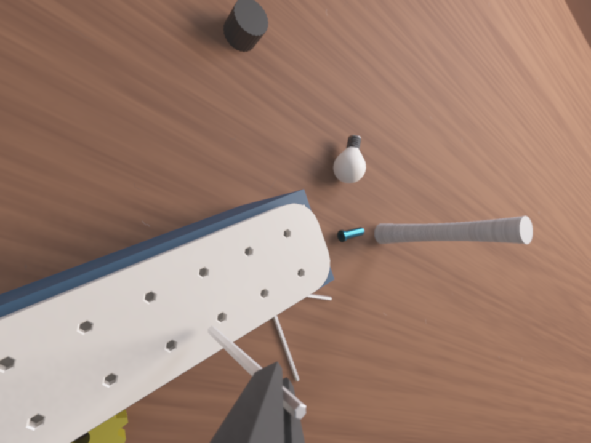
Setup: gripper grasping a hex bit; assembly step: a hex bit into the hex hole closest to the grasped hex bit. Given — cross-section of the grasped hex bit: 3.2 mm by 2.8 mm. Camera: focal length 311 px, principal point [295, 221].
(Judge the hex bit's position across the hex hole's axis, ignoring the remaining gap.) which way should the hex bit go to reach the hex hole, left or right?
right
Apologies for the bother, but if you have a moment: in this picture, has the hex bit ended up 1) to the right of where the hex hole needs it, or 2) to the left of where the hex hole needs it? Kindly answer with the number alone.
2
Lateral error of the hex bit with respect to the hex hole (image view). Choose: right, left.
Left
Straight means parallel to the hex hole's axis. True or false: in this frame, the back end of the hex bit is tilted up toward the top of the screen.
False
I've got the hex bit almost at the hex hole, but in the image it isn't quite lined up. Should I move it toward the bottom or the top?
top
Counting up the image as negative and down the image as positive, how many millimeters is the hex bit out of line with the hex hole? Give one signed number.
+2.8 mm
